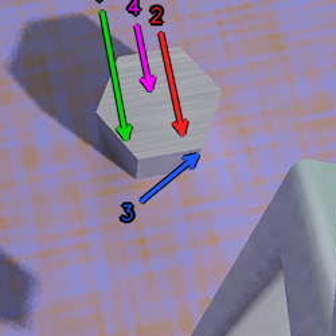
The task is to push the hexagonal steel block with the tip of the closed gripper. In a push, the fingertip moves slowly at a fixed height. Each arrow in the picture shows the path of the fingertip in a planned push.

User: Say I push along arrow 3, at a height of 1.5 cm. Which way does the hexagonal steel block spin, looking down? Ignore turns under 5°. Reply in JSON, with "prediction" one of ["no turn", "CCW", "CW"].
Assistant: {"prediction": "CCW"}
